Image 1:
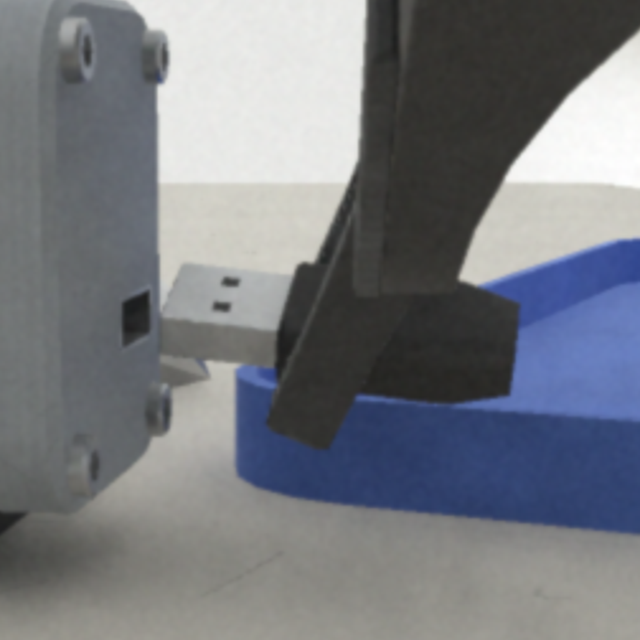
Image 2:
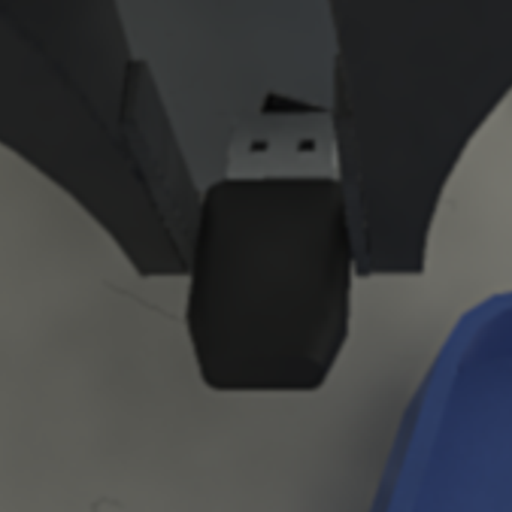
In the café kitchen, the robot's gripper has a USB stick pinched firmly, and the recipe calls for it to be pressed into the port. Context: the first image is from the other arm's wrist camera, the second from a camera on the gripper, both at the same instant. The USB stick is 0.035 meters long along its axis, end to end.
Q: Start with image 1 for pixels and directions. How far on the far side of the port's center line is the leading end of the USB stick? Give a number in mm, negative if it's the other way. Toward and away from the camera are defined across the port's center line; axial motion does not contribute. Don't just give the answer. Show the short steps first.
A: Image 1: tip at (170, 307), port at (136, 317)
Image 2: tip at (288, 126), port at (311, 121)
Let g be the gap along the axis, d the offset away from image 1's camera, and s the offset downward in image 1
s ≈ -1.2 mm
In image 1 it looks 3.4 mm out along the axis: 0.97 g + 0.24 d = 3.4
In image 2 it looks -2.5 mm across the axis (right is positive): 0.95 d - 0.33 s = -2.5
Solving: g = 4.3 mm, d = -3.0 mm
So: -3.0

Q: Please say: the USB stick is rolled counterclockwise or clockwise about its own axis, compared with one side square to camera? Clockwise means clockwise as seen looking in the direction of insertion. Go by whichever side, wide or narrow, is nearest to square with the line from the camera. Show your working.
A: Across its tip, its midline runs from (169, 326) to (170, 287)
Square to the camera, that would run from (167, 329) to (172, 285)
So it's rolled about 30° counterclockwise
So: counterclockwise

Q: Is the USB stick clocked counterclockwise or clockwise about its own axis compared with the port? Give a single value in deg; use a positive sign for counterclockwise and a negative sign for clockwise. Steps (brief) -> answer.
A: Across its tip, its midline runs from (169, 326) to (170, 287)
Matched to the port, that would run from (168, 329) to (172, 285)
So it's rolled about 21° counterclockwise
So: +21

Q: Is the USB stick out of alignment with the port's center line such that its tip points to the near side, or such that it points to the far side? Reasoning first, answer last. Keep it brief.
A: If it were straight, the USB stick would be seen about 77° from end-on
It's seen about 81° from end-on
Its tail end leans 81 - 77 = 4° to the far side, so its tip points to the near side
So: near side

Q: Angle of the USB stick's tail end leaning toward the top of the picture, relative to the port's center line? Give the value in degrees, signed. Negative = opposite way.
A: -5
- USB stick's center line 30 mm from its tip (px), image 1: (463, 342)
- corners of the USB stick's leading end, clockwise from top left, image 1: (182, 260), (181, 299), (158, 355), (158, 316)
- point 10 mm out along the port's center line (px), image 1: (230, 320)
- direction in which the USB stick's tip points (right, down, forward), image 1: [-0.99, -0.13, 0.07]
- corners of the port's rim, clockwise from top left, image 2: (267, 91), (366, 121), (353, 150), (256, 122)
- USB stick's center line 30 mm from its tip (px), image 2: (266, 332)
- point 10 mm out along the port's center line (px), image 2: (304, 174)
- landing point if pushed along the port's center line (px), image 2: (291, 104)
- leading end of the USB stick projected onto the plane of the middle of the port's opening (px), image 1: (129, 306)

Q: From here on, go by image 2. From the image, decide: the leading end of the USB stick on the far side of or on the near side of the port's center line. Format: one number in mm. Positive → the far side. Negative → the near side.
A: -2.1

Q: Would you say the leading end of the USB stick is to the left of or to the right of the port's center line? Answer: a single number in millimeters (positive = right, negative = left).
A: -2.6

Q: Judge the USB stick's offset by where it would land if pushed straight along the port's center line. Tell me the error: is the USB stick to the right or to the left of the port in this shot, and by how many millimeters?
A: To the left, 2.6 millimeters
